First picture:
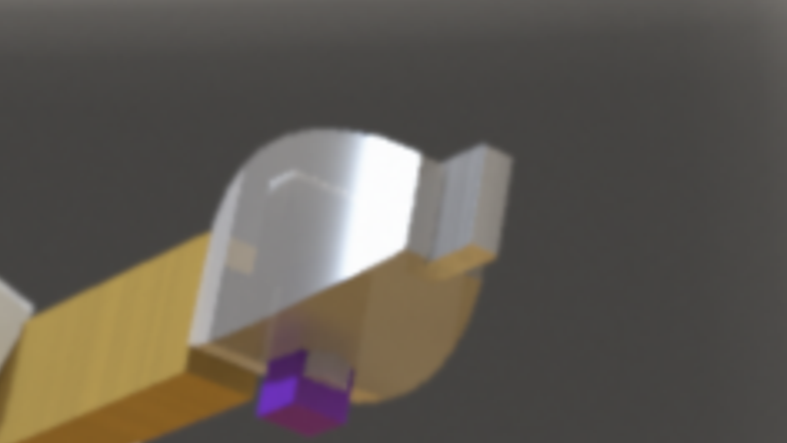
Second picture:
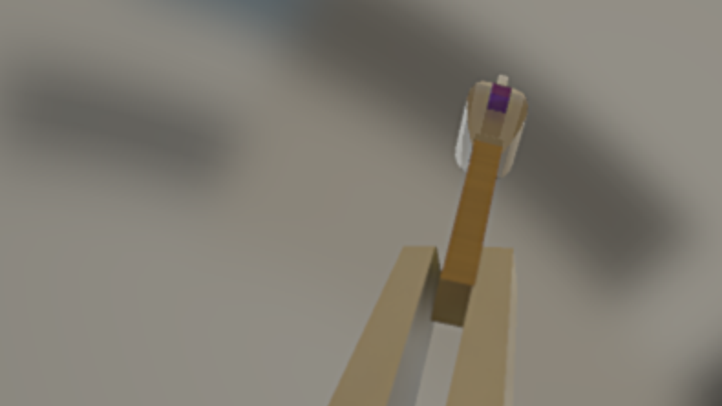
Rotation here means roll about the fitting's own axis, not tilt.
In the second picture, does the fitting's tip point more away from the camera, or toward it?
Away

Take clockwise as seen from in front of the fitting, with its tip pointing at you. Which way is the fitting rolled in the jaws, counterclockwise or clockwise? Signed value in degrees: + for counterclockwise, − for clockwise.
17.0

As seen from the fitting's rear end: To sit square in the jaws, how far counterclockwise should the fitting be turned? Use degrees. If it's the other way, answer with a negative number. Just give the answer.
17.0

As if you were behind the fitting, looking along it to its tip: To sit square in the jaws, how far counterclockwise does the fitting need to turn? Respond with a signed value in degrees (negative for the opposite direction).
17.0

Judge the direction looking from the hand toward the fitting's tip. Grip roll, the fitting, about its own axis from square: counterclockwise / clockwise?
Clockwise
